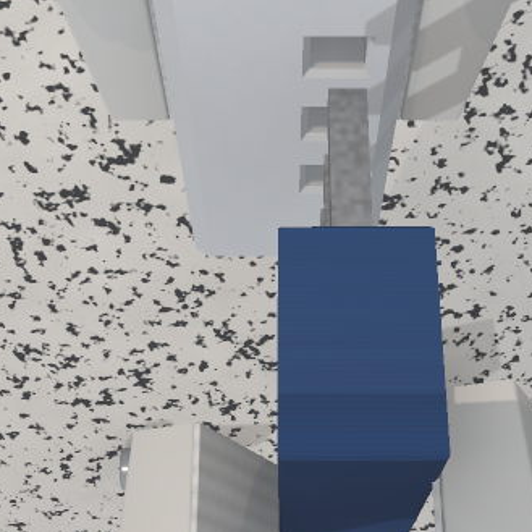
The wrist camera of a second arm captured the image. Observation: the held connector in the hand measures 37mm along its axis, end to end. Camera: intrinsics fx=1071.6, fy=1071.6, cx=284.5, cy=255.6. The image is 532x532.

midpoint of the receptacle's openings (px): (333, 124)
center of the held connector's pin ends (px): (340, 163)
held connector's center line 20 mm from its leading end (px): (345, 341)
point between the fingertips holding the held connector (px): (347, 434)
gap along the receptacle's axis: 0.5 cm
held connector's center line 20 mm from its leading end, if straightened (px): (345, 341)
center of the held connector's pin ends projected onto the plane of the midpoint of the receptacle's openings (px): (339, 124)

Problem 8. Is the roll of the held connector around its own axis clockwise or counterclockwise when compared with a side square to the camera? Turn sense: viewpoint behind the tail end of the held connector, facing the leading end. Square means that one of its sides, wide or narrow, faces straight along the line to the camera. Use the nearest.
clockwise

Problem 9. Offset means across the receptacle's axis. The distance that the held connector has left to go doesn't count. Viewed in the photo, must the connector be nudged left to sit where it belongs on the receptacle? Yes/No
Yes

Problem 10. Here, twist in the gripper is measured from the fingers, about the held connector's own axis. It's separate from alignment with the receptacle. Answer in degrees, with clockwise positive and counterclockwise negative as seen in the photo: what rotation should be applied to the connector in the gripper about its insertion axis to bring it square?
-24°

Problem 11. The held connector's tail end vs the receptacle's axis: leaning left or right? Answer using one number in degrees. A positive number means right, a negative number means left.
0
